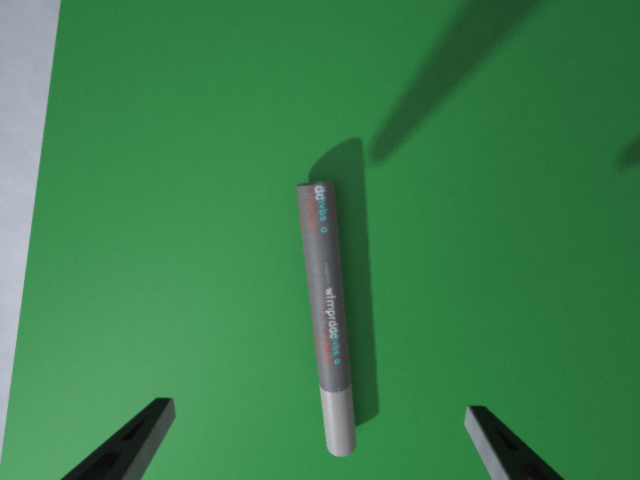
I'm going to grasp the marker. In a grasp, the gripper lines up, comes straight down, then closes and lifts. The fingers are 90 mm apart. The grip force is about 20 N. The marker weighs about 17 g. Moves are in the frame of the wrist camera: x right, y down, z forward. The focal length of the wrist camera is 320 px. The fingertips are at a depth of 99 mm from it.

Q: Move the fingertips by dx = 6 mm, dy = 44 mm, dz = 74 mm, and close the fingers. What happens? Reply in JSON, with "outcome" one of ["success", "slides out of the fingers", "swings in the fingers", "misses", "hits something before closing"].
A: {"outcome": "success"}

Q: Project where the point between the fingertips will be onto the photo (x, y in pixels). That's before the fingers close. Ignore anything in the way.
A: [330, 419]

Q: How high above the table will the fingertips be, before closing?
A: 5 mm
